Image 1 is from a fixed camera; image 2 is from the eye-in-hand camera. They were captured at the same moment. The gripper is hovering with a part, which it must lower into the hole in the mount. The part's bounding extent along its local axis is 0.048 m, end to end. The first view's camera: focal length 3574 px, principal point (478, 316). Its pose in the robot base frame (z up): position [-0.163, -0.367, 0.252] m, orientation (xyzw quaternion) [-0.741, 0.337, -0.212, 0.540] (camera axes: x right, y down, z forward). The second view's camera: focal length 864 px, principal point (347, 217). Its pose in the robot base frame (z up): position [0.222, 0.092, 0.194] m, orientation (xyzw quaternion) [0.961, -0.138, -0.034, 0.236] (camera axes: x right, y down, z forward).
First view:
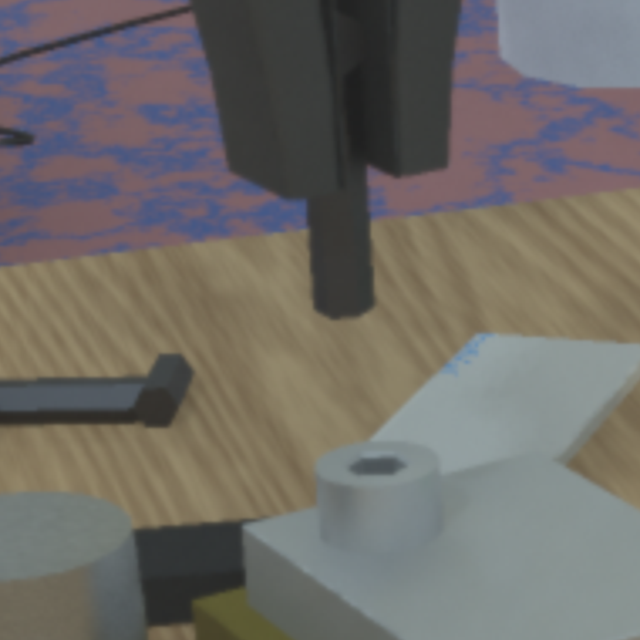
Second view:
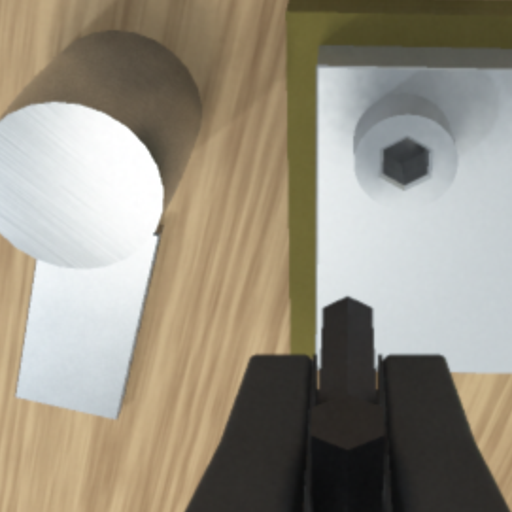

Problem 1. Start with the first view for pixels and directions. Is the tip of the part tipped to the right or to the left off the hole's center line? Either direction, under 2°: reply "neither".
neither
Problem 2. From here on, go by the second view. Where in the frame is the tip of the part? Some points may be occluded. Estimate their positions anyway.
(347, 317)
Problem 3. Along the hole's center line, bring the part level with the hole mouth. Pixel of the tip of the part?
(347, 227)
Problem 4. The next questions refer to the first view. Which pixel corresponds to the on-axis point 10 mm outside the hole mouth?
(373, 405)
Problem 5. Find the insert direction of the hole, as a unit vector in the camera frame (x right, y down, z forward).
[0.05, 0.94, 0.33]
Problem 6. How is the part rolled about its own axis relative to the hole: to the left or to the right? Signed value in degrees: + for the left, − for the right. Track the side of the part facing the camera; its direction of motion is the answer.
-1
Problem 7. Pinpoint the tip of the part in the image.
(344, 311)
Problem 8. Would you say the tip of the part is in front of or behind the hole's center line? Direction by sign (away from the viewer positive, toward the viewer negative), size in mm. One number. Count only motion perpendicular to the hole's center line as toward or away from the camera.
-17.7
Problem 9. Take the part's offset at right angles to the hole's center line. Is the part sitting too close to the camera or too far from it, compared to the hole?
Too close
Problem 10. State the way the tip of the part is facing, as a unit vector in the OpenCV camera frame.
[0.05, 0.94, 0.33]
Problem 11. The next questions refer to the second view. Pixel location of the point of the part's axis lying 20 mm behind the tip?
(347, 394)
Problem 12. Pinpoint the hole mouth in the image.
(406, 163)
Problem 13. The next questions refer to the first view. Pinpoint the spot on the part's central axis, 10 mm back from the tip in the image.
(340, 249)
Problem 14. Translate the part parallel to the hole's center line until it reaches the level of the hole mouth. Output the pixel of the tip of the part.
(357, 505)
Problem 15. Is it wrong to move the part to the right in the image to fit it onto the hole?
No
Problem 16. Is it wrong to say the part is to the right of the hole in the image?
Yes
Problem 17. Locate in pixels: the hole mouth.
(377, 463)
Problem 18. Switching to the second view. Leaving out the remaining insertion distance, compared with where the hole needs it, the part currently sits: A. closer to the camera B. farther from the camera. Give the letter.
B
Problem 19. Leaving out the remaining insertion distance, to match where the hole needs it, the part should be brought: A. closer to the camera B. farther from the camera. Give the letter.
A
